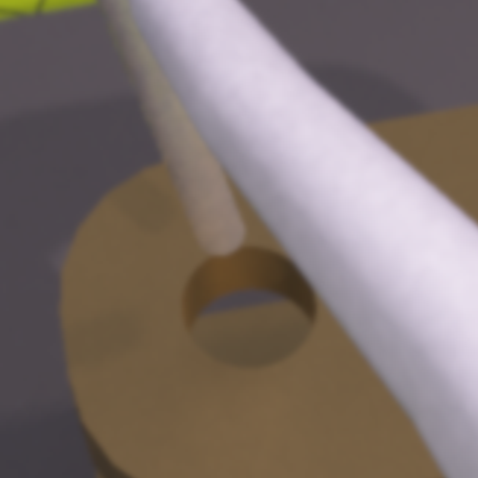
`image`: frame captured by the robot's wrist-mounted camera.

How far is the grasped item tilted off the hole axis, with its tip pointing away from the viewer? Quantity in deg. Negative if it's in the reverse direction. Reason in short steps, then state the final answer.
Tip at [220, 233]
20 mm back along its center line: [171, 112]
If it were straight, that would be at [205, 95]
The difference has a component of 11.6 px toward the viewer
At about 9.74 px/mm, that's 11.6 / 9.74 = 1.2 mm
Its tail end leans asin(1.2 / 20) = 3° that way, so its tip points away from the viewer
Answer: +3

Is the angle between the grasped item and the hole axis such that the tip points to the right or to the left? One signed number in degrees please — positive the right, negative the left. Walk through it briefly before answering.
Tip at [220, 233]
20 mm back along its center line: [171, 112]
If it were straight, that would be at [205, 95]
The difference has a component of 34.7 px to the left
At about 11.98 px/mm, that's 34.7 / 11.98 = 2.9 mm
Its tail end leans asin(2.9 / 20) = 8° that way, so its tip points to the right
Answer: +8

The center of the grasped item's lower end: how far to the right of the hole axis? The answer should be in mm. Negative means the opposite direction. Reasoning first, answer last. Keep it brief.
Tip at [220, 233], hole at [248, 305]
Gap along the axis ≈ 10.4 mm
Pushed straight in, it lands at [227, 296]
Its miss has a component of 19.7 px to the left
Scale that way ≈ 10.58 px/mm
Offset = 19.7 / 10.58 = 1.9 mm
Answer: -1.9

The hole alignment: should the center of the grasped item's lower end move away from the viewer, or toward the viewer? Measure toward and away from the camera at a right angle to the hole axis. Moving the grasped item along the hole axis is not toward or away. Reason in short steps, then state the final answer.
Tip at [220, 233], hole at [248, 305]
Gap along the axis ≈ 10.4 mm
Pushed straight in, it lands at [227, 296]
Its miss has a component of 10.8 px away from the viewer
Scale that way ≈ 9.58 px/mm
Offset = 10.8 / 9.58 = 1.1 mm
Answer: toward
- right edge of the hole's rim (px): [315, 300]
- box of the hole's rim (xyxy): [181, 246, 315, 367]
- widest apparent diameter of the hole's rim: 134 px
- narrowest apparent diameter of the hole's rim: 121 px
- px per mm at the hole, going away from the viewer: 9.6
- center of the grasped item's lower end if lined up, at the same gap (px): [242, 242]
